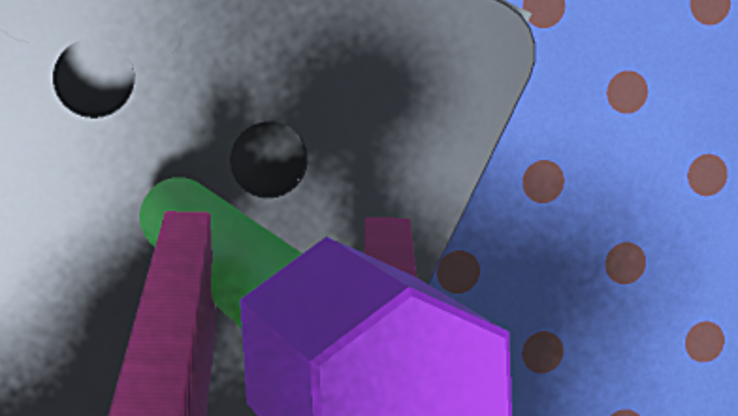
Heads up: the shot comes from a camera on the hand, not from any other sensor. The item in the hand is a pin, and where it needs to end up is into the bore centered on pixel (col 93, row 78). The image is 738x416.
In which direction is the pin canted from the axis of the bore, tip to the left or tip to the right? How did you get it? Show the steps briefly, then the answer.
Tip at (177, 215)
50 mm back along its center line: (295, 309)
If it were straight, that would be at (215, 310)
The difference has a component of 80.8 px to the right
At about 11.37 px/mm, that's 80.8 / 11.37 = 7.1 mm
Its tail end leans asin(7.1 / 50) = 8° that way, so its tip points to the left
Final answer: Left
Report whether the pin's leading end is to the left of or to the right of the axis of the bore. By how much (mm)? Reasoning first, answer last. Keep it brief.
Tip at (177, 215), bore at (93, 78)
Gap along the axis ≈ 10.6 mm
Pushed straight in, it lands at (172, 201)
Its miss has a component of 75.2 px to the right
Scale that way ≈ 8.3 px/mm
Offset = 75.2 / 8.3 = 9.1 mm
Final answer: 9.1 mm right
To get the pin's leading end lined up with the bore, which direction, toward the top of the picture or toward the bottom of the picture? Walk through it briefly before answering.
Tip at (177, 215), bore at (93, 78)
Gap along the axis ≈ 10.6 mm
Pushed straight in, it lands at (172, 201)
Its miss has a component of 124.9 px toward the bottom of the picture
Scale that way ≈ 8.09 px/mm
Offset = 124.9 / 8.09 = 15.4 mm
Final answer: Up
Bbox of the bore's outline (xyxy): [52, 38, 134, 118]
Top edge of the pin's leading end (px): (176, 177)
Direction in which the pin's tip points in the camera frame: [-0.36, -0.13, 0.92]
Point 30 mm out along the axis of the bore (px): (98, 102)
